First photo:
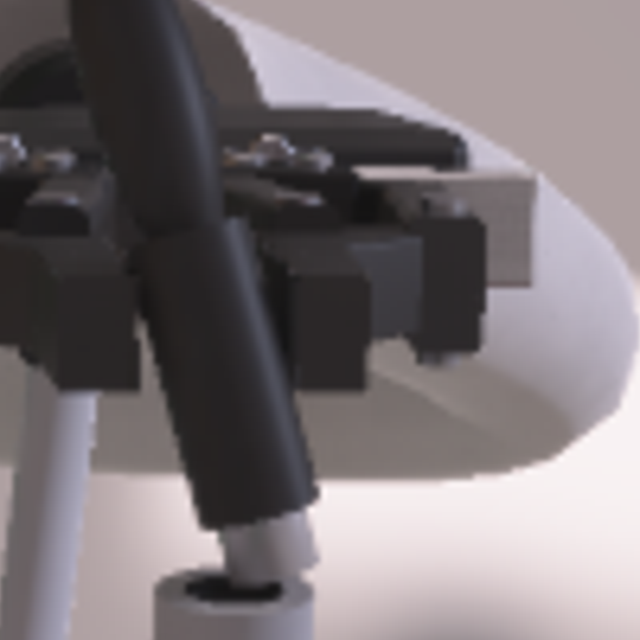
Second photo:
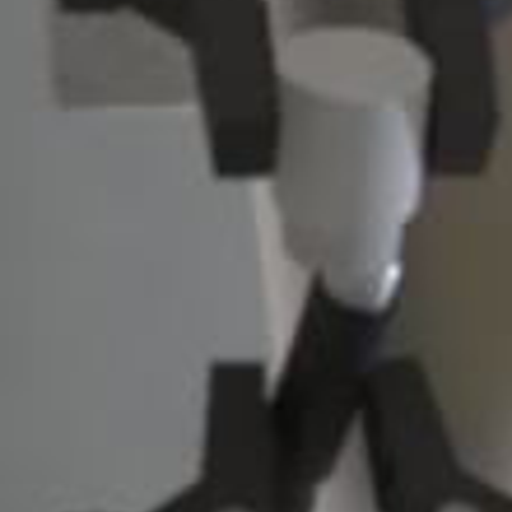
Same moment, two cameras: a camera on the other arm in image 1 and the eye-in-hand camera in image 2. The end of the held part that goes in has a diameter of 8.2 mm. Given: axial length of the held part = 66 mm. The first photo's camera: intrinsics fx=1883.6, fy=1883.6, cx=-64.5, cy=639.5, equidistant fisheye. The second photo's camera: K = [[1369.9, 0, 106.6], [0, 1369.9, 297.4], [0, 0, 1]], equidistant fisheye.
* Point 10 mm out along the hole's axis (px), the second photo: x=333, y=308
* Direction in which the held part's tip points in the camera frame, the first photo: [0.27, 0.95, 0.17]
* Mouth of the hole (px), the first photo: x=235, y=589
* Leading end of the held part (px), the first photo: x=275, y=573
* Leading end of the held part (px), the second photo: x=369, y=251
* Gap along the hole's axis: 1 mm
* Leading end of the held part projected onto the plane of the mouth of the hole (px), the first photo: x=274, y=587
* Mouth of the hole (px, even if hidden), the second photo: x=339, y=241
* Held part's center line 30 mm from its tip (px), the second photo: x=296, y=454
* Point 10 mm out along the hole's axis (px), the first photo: x=237, y=478
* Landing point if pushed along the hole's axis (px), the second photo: x=369, y=243
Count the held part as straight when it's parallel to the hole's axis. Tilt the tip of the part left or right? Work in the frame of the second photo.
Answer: Left
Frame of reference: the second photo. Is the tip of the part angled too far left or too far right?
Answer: Too far right
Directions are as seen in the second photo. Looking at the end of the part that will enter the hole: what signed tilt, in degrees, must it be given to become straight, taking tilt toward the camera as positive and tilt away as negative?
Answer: 11.2°
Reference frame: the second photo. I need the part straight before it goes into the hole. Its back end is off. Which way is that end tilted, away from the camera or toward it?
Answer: Toward the camera.
